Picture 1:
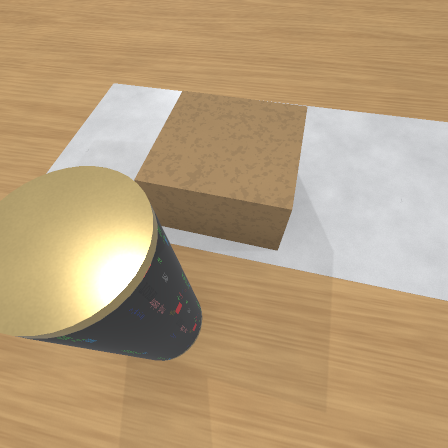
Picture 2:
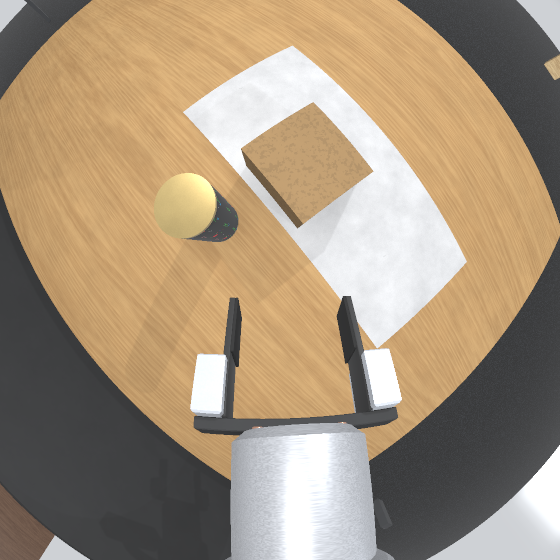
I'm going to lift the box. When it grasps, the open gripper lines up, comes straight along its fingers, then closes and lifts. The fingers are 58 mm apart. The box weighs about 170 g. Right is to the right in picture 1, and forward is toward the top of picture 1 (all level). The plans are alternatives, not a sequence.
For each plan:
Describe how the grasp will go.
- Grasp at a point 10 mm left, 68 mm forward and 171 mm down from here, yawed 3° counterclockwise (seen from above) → A finger catches its edge, and pushes it aside.
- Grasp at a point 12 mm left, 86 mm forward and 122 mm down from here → A finger hits the box on the way in.
